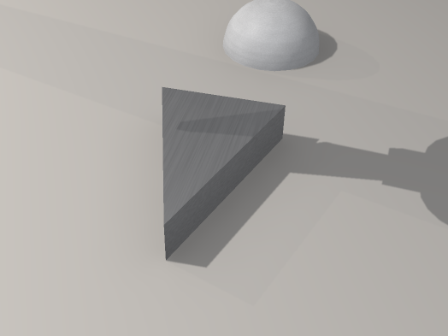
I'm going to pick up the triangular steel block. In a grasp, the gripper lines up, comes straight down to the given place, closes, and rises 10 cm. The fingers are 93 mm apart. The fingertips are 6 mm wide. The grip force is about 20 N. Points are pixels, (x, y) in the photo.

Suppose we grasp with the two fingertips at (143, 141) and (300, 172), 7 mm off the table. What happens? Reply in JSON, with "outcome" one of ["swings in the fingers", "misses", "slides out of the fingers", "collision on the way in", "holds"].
{"outcome": "holds"}
